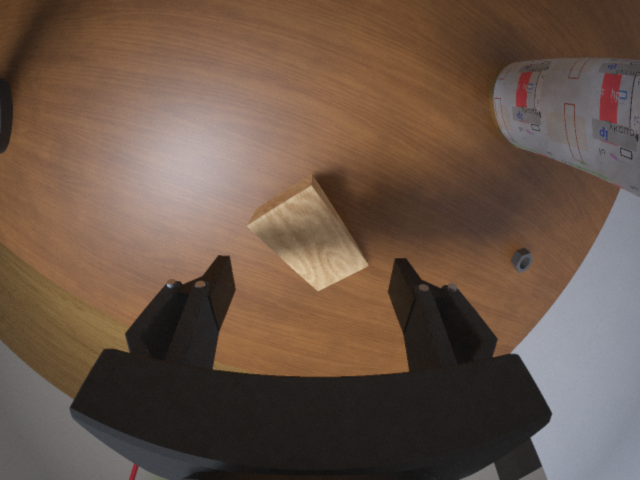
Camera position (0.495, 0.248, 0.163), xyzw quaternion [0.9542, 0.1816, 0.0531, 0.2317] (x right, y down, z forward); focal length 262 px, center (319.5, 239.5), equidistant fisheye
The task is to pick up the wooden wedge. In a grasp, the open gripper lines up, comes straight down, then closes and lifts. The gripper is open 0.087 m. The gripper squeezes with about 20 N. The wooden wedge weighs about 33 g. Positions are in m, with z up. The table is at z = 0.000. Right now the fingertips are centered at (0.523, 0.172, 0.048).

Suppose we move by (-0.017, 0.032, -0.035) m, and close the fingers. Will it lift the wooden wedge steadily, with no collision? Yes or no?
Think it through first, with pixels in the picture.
Open fingertips: (234, 191) and (377, 193)
Their height above the table: 0.013 m
Way in: clear.
The fingers overlap it by 0.014 m from their tips.
They meet a corner or a slope.
That's too steep for friction to hold.
Answer: No

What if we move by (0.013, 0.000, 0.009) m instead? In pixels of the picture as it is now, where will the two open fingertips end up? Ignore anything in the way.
(251, 291) and (414, 291)
